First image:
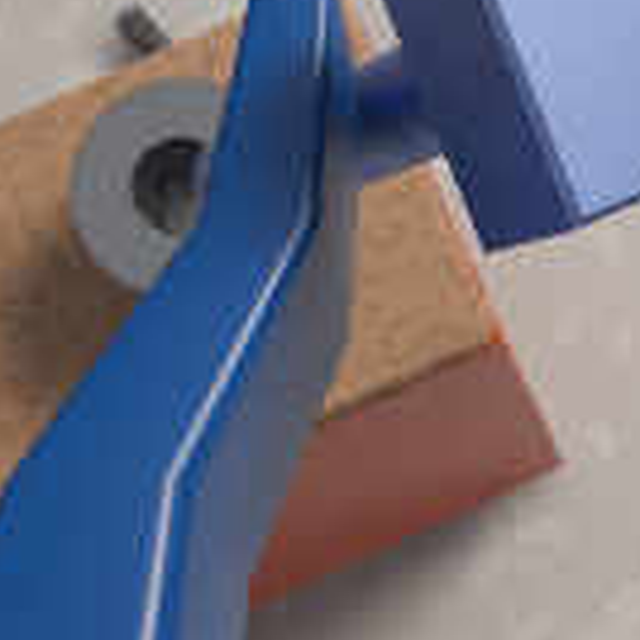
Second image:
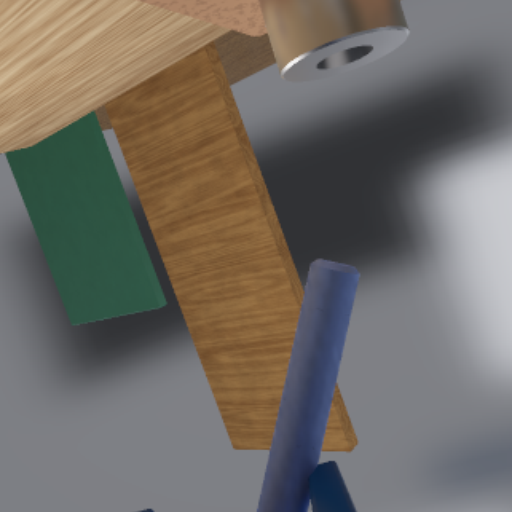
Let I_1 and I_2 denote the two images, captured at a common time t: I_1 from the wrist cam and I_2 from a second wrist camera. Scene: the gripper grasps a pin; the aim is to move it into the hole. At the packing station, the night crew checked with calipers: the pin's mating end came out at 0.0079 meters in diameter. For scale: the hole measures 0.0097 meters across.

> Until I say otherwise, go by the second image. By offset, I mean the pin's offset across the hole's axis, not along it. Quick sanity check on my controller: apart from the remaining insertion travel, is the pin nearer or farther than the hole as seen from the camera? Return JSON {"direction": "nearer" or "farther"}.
{"direction": "nearer"}
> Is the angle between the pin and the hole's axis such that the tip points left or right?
Right
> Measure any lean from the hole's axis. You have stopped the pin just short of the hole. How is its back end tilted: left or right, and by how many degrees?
Left, 29°
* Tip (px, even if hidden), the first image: (235, 182)
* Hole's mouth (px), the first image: (179, 186)
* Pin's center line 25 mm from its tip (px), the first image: (351, 131)
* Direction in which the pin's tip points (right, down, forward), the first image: [-0.48, 0.15, 0.86]
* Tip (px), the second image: (336, 263)
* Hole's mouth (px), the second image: (344, 57)
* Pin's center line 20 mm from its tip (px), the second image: (309, 386)
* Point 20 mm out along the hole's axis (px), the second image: (379, 173)
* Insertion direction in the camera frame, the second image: [-0.28, -0.96, 0.04]
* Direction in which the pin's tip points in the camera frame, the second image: [0.21, -0.98, -0.02]
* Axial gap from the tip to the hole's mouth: 31.8 mm
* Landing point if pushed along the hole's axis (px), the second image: (279, 71)
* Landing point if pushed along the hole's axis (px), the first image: (291, 230)
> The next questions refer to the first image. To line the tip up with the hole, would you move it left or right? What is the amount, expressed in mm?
Left, 11.1 mm
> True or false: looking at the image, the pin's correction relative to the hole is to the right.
False
